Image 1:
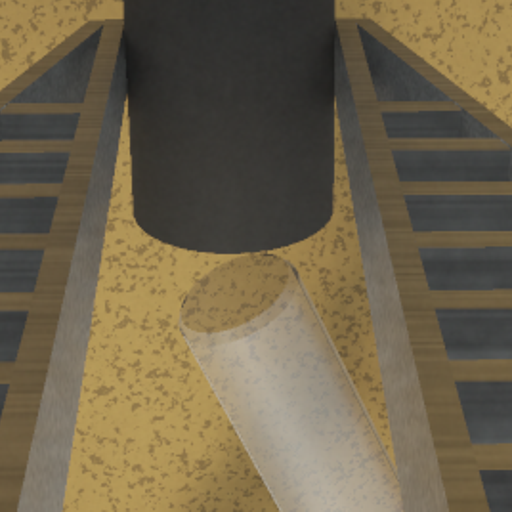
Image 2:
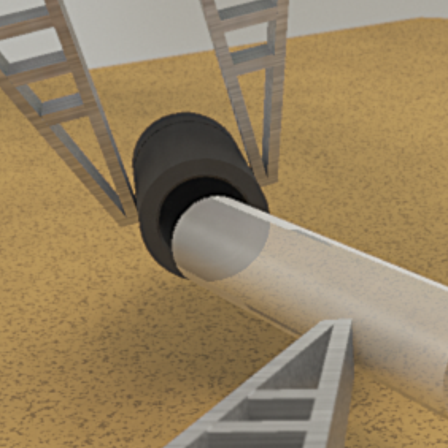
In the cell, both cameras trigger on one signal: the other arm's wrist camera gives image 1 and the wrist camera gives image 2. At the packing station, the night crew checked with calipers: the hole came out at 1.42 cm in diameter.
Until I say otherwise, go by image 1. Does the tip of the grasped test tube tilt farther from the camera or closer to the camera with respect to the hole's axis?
Closer
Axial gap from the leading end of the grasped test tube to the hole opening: 10 mm
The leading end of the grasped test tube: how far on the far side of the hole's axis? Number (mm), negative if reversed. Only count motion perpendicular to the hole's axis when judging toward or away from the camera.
0
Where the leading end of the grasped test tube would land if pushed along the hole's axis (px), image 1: (232, 206)
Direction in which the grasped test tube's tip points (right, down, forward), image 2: [-0.65, -0.29, 0.70]
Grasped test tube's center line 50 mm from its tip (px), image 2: (421, 339)
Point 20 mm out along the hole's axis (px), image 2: (218, 260)
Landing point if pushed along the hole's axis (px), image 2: (205, 221)
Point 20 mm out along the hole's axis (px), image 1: (237, 378)
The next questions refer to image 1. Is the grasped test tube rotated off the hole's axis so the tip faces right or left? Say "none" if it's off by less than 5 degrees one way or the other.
Left
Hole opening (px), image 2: (205, 221)
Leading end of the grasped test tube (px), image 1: (234, 291)
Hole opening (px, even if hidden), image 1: (233, 206)
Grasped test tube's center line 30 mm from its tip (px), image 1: (342, 497)
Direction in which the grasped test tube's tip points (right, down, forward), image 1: [-0.40, -0.84, -0.37]
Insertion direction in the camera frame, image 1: [-0.02, -0.95, -0.32]
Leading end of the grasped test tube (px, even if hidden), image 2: (211, 239)
